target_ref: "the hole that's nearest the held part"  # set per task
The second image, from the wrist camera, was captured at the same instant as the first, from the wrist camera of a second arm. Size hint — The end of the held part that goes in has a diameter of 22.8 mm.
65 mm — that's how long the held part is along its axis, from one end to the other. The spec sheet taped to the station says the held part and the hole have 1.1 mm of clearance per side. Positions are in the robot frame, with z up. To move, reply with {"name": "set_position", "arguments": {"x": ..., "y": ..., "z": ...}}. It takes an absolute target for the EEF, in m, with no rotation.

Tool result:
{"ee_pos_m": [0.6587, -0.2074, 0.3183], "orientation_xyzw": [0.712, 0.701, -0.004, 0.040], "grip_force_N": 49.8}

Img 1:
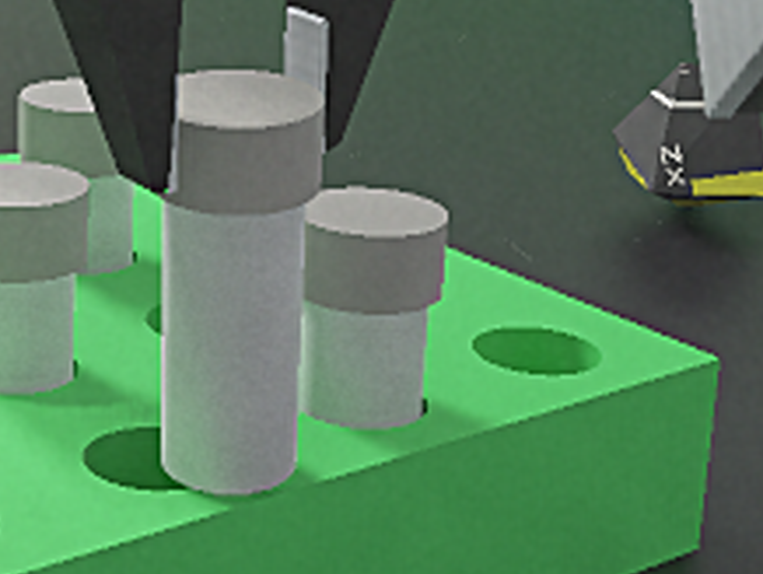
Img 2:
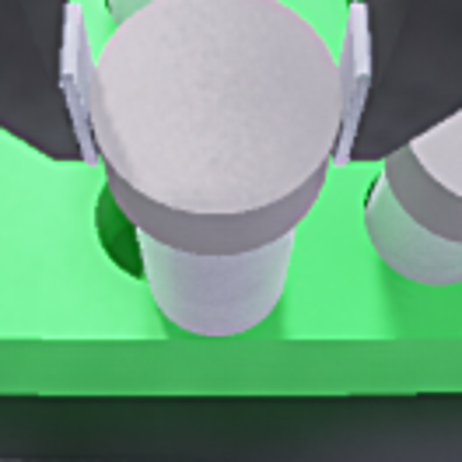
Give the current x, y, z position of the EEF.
[0.6587, -0.2074, 0.3183]

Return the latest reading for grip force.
49.8 N
